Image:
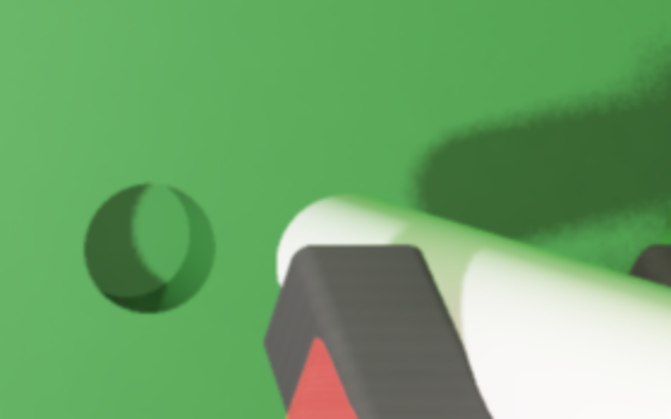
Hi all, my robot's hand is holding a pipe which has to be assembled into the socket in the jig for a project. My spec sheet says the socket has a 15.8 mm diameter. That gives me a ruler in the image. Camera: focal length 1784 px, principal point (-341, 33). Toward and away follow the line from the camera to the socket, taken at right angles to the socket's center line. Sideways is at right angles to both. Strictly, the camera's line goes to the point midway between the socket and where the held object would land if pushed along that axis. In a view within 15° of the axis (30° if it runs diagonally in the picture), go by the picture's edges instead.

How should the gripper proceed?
Tilt the pipe's tail end 8° farther from the camera, pivoting on its tip. Move the pipe 0.0087 m down in the image and 0.0087 m closer to the camera. Then guide it straight in.
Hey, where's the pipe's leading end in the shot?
(351, 265)
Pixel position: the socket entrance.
(149, 248)
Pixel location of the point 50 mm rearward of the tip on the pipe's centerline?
(519, 344)
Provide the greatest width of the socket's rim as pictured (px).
132 px
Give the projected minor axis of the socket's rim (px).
129 px
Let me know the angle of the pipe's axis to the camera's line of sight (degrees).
15°
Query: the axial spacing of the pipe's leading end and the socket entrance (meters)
0.0323 m
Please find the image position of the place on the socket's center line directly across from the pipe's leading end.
(236, 301)
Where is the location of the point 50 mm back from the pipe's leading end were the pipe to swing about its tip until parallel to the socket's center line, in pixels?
(613, 384)
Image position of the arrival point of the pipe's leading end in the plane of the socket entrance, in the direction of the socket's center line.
(247, 218)
